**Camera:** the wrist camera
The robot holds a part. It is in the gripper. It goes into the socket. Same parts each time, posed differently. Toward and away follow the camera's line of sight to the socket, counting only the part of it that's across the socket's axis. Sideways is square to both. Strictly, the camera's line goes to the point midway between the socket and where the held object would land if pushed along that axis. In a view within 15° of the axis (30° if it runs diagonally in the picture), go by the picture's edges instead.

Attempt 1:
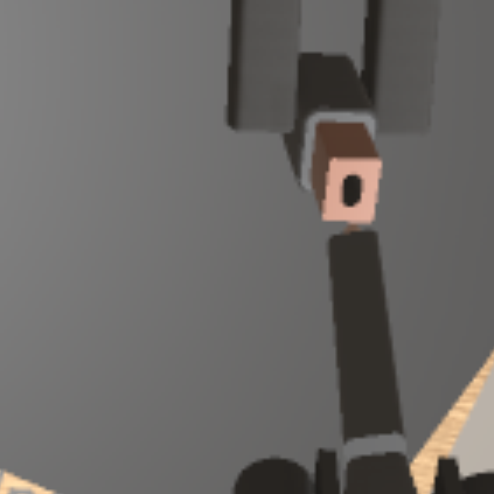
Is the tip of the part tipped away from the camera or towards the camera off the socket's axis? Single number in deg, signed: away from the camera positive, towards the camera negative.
4

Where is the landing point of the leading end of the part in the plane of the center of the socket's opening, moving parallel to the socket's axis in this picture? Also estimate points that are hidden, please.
(333, 183)

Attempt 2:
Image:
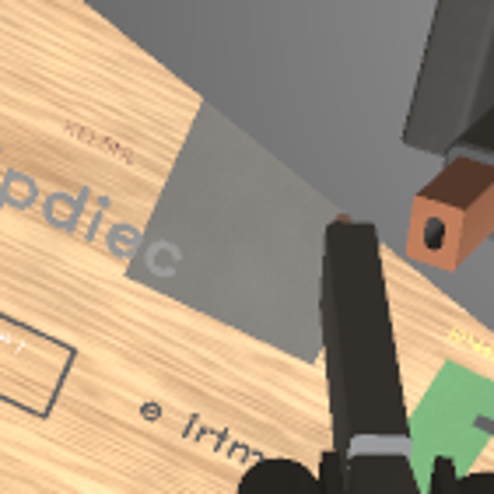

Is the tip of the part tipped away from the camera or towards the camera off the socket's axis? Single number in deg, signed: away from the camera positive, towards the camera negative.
23

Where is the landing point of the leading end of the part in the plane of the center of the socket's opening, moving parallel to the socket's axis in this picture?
(373, 199)

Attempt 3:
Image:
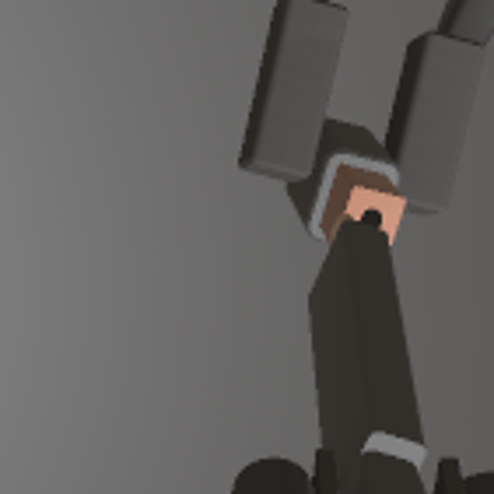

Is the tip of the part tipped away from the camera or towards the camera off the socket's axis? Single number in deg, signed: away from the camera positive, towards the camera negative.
-6

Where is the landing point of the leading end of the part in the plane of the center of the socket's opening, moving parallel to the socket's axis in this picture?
(341, 226)

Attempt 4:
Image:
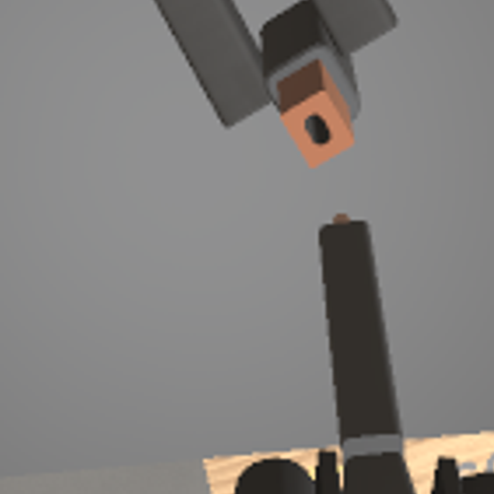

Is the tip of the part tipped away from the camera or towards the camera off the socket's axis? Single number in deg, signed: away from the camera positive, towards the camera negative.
-1

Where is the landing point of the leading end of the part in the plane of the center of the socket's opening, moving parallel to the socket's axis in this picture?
(329, 148)

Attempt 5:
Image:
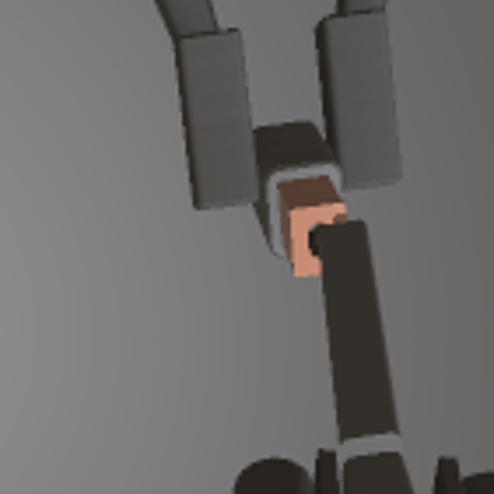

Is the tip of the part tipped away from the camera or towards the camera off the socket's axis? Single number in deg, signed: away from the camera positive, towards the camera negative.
-5

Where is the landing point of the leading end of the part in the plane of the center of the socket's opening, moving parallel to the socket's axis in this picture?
(340, 224)
